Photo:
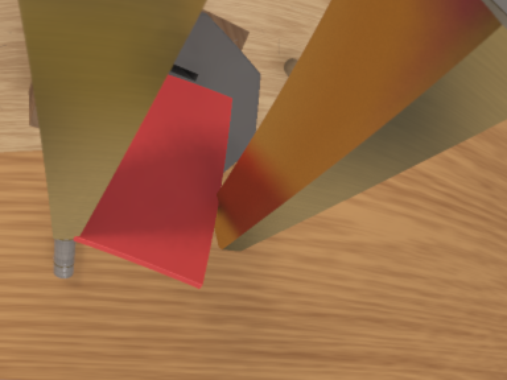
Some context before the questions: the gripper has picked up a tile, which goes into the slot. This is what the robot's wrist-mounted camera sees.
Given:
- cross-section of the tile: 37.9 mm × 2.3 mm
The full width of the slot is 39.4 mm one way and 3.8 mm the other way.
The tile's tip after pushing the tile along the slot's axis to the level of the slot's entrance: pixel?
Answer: (176, 72)
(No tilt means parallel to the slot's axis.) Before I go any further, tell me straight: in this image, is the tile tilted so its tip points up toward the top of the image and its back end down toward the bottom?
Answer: Yes
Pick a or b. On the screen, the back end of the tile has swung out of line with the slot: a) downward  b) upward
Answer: a
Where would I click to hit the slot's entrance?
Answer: (156, 61)
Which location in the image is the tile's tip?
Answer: (187, 83)
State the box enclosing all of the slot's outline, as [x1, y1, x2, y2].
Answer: [111, 42, 198, 81]
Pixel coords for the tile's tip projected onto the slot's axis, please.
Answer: (166, 71)
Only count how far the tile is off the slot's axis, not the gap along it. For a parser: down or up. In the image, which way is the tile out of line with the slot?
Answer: down
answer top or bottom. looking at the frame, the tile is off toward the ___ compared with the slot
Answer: bottom
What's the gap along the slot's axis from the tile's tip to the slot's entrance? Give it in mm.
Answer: 16.0 mm
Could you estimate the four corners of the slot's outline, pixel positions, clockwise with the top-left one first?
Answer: (114, 42), (198, 74), (195, 81), (111, 50)
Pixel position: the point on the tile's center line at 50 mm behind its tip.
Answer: (168, 157)
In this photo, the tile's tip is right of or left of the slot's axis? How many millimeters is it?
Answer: Right, 9.6 mm
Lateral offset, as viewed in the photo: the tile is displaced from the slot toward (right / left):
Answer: Right
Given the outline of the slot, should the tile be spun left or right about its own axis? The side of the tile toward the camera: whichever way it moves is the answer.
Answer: Right
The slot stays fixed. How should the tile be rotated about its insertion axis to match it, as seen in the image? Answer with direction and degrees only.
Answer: clockwise 10.3 degrees
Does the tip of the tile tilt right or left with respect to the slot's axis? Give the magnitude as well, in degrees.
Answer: Right, 19.2°
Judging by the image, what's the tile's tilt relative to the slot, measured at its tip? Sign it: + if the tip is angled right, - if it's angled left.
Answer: 19.2°
